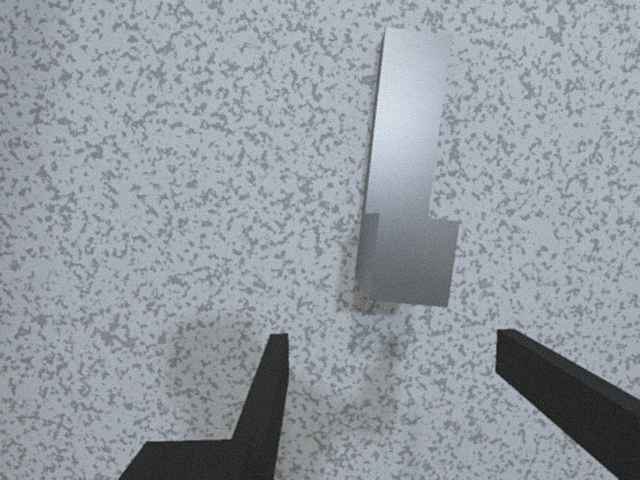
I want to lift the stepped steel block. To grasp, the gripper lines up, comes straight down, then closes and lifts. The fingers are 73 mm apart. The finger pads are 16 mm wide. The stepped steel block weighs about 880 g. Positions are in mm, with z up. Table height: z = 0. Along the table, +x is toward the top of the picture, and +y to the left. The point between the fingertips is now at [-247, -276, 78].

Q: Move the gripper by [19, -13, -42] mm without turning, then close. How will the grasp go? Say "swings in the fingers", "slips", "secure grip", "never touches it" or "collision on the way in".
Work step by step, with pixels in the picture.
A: Open fingertips: [323, 276] and [469, 273]
Their height above the table: 36 mm
Way in: clear.
The fingers overlap it by 12 mm from their tips.
Width at the pads: 38 mm
Once gripped, the pads press on it about 5° from head-on.
Weight: about 880 g
Center of mass: [400, 204], 36 mm horizontally from the middle of where it's gripped
That's more twist than the pads can resist.
Answer: swings in the fingers

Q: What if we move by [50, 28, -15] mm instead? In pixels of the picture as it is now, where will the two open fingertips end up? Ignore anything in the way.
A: [220, 212] and [407, 209]

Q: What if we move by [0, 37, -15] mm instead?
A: [199, 337] and [380, 333]

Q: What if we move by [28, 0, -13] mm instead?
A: [291, 269] and [477, 266]
